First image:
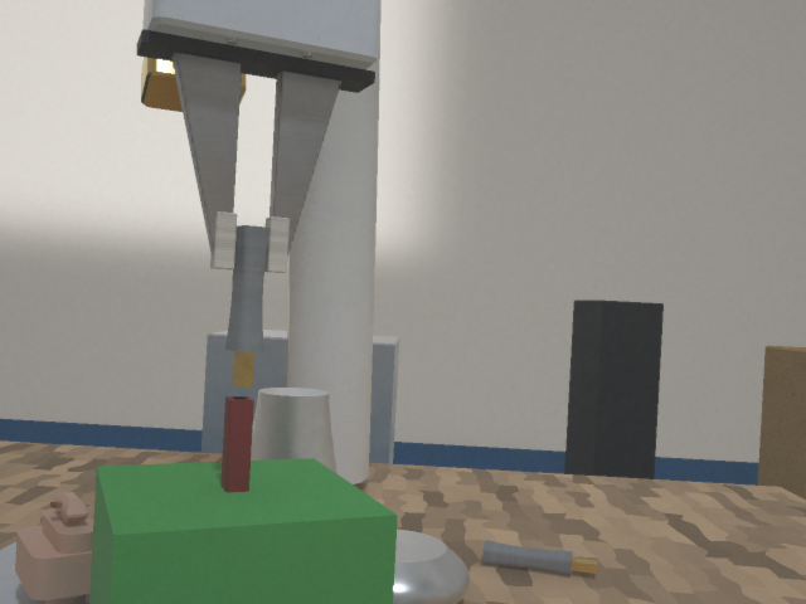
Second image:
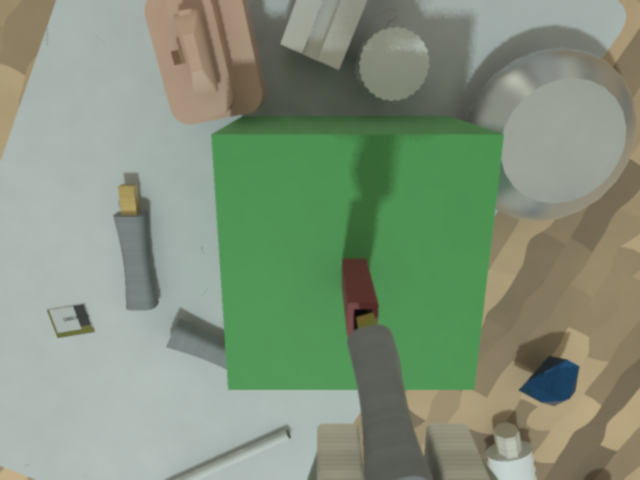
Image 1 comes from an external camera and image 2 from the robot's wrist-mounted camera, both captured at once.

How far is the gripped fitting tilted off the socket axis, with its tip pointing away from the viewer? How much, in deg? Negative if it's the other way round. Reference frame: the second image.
0
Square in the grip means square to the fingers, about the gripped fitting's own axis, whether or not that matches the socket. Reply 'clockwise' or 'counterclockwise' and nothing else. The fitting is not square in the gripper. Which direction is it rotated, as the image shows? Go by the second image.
counterclockwise
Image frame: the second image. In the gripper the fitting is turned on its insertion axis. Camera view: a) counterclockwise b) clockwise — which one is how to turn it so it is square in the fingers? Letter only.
b
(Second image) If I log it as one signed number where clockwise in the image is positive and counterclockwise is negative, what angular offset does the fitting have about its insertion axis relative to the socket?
-18°
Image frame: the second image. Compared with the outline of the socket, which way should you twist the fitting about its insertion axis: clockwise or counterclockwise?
Twist it clockwise.
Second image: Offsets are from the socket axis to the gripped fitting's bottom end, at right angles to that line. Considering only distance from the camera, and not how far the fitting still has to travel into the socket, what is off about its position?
It is too close to the camera
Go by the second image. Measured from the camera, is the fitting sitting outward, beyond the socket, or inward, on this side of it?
Inward
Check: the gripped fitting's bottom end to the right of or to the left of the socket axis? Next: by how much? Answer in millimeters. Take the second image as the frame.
2 mm right
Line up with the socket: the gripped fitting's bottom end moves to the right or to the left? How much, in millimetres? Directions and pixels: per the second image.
2 mm left
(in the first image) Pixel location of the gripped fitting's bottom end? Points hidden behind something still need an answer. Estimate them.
(242, 385)
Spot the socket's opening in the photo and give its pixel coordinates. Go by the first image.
(239, 398)
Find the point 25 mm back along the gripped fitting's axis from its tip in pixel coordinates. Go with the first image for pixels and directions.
(245, 332)
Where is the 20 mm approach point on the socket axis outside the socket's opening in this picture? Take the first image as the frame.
(241, 355)
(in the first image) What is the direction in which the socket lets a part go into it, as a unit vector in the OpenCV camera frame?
[-0.05, 1.00, 0.00]
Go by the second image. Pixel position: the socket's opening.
(362, 320)
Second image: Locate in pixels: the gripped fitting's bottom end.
(368, 325)
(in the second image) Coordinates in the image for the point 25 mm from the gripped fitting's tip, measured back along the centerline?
(376, 368)
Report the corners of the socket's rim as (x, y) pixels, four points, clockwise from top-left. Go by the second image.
(353, 308), (372, 308), (371, 332), (353, 332)
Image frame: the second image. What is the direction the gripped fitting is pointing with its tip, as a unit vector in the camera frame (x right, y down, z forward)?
[0.00, -0.31, 0.95]
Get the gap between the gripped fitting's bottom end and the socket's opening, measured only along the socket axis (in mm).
6
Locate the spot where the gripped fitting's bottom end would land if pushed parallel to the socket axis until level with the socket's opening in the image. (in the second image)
(366, 317)
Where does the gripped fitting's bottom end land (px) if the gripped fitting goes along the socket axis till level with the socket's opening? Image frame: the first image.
(241, 397)
